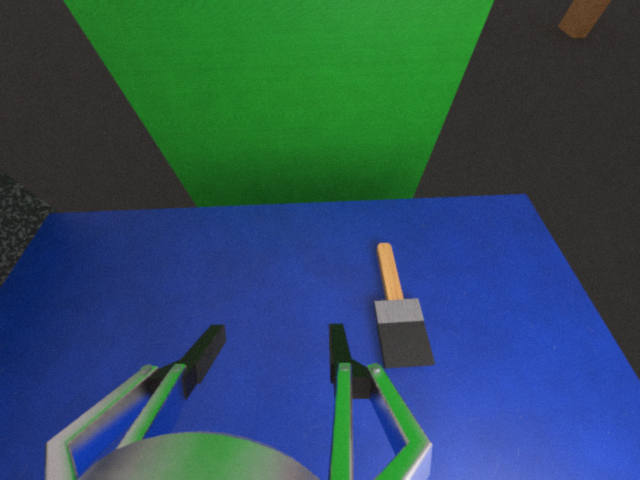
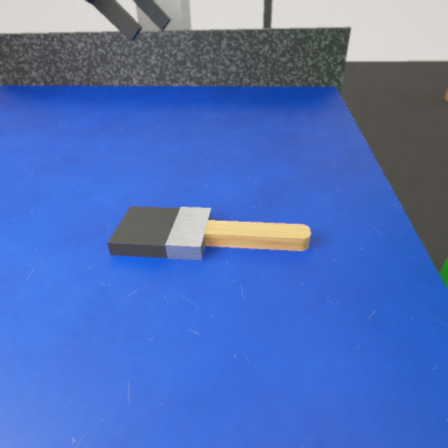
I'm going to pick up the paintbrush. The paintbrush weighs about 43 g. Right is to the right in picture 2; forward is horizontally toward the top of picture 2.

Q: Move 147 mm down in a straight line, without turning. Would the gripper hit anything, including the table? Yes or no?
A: Yes
